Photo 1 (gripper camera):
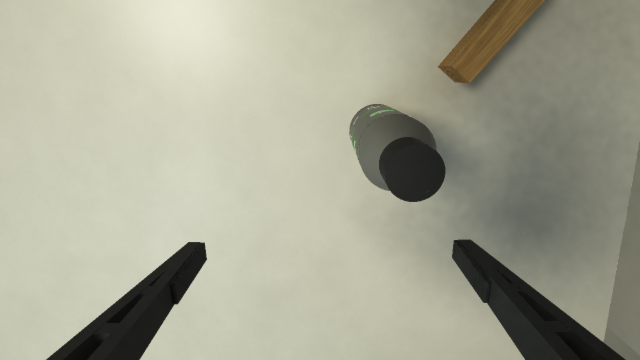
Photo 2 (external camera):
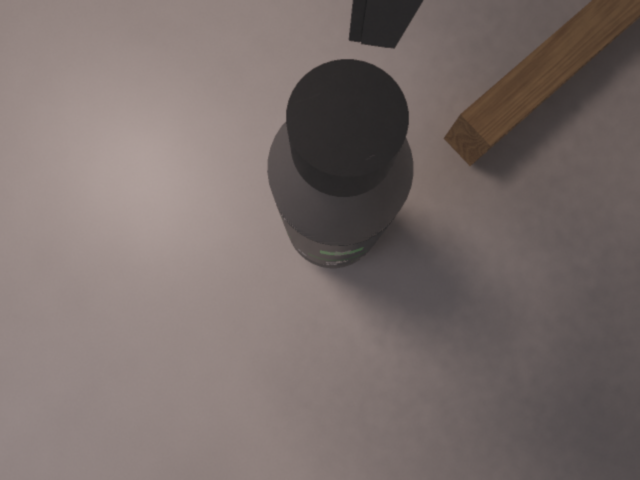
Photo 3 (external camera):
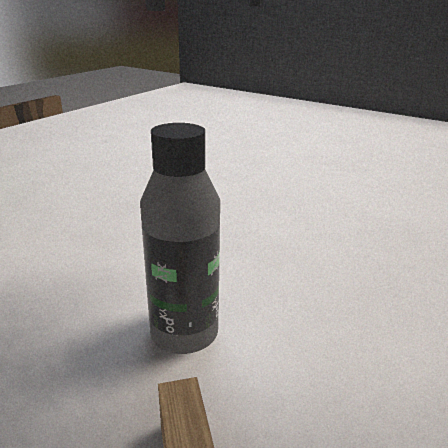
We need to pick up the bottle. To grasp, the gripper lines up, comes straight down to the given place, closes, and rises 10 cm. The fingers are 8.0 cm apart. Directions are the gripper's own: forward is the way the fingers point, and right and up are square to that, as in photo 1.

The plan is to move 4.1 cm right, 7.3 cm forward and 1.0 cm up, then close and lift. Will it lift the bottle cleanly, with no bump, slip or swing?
Yes
